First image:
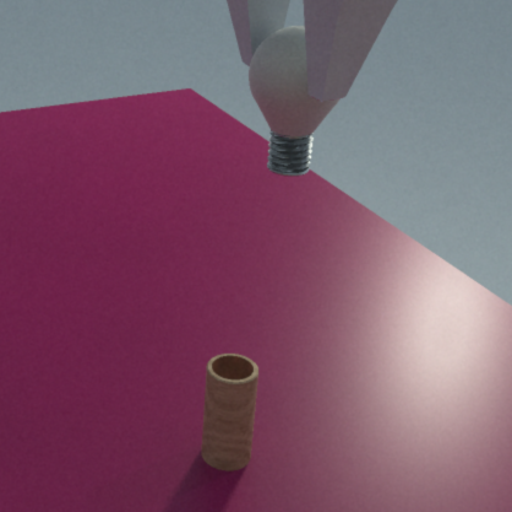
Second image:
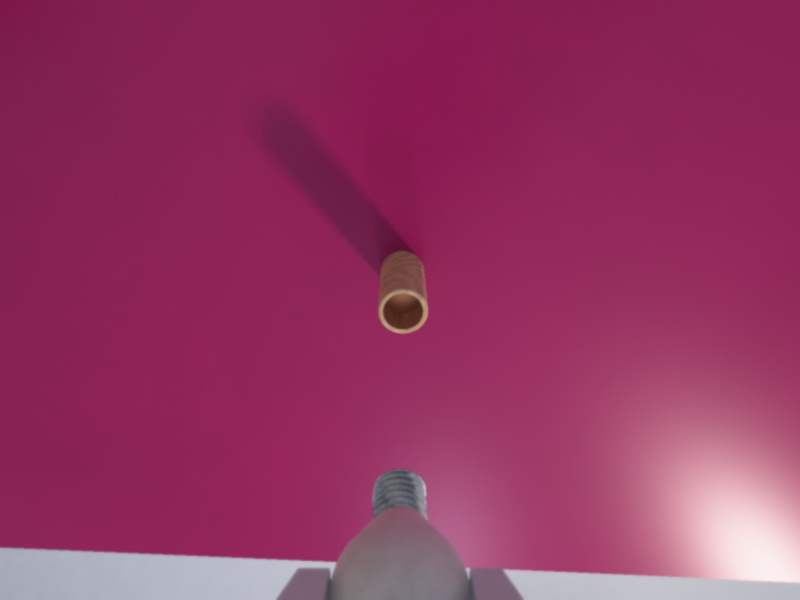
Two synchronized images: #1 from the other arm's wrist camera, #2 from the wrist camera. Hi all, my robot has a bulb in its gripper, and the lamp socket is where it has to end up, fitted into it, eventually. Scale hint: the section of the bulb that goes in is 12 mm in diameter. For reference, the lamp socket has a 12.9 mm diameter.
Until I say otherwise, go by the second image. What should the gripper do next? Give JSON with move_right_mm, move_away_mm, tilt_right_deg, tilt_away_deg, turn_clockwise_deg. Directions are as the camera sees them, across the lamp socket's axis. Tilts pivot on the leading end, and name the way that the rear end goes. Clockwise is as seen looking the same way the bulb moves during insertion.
{"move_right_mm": 1.4, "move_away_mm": -12.4, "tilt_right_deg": 0, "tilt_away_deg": 0, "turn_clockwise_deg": 0}

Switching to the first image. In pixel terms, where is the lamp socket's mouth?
(232, 367)

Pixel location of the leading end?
(288, 168)

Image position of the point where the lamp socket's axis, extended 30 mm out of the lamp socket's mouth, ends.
(239, 283)

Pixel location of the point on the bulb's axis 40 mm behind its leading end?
(302, 27)

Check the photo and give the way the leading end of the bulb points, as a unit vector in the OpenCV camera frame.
[0.01, 0.90, 0.45]

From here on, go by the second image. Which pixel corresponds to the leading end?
(399, 487)

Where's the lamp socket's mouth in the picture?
(403, 311)

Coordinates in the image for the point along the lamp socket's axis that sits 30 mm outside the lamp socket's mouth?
(403, 360)

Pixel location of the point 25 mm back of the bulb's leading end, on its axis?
(399, 583)

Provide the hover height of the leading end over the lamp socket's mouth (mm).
64.8 mm

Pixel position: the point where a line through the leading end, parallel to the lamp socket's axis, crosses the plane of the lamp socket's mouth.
(399, 345)

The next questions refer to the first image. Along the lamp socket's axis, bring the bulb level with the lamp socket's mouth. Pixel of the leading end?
(269, 360)
